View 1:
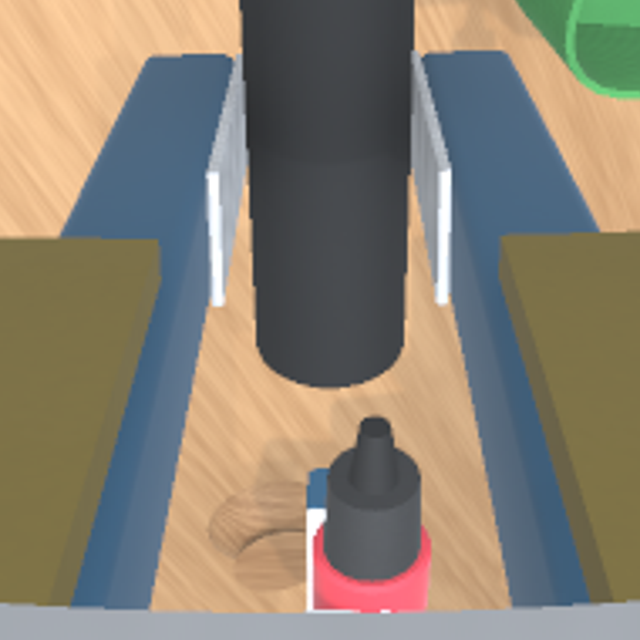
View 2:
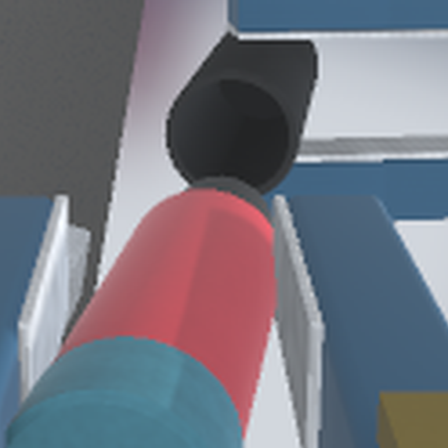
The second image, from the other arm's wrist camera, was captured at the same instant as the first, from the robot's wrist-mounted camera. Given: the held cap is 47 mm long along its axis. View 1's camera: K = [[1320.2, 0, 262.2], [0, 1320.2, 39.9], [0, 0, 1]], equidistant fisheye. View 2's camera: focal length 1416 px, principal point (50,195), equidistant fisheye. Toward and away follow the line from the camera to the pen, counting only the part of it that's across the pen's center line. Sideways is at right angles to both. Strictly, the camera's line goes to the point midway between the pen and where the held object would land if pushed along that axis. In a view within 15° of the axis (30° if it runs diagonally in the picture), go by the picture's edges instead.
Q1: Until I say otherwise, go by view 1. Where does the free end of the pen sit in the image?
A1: (375,426)
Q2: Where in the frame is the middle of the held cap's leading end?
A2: (330,340)
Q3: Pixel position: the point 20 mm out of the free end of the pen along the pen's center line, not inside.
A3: (379,278)
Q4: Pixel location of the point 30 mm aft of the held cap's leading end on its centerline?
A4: (328,77)
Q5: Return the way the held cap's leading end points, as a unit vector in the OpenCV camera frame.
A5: [0.03, 0.88, 0.48]
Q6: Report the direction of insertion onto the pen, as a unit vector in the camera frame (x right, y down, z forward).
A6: [0.03, 0.88, 0.48]
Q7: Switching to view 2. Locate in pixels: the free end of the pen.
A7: (229,206)
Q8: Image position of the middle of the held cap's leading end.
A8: (232,136)
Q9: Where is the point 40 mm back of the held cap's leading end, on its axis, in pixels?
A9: (262,73)
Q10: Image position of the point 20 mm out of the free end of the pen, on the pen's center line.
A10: (247,160)
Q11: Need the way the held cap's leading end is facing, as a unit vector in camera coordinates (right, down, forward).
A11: [-0.23, 0.25, -0.94]
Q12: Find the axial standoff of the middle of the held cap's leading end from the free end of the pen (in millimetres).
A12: 11 mm
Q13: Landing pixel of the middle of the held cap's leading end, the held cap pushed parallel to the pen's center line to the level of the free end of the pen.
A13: (220,160)
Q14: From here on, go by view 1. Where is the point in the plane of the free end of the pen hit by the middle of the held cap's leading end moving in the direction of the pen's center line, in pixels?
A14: (330,421)
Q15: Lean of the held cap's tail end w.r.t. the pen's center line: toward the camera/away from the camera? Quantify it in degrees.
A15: 0.0°
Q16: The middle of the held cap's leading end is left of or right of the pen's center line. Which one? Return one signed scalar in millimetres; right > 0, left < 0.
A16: -5
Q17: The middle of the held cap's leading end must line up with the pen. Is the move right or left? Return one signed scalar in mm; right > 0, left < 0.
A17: 5
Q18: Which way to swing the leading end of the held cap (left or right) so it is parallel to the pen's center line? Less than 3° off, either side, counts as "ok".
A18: ok
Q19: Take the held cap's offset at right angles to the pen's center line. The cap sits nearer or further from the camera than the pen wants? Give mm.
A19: Further, 1 mm.
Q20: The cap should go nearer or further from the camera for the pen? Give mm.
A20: Nearer, 1 mm.
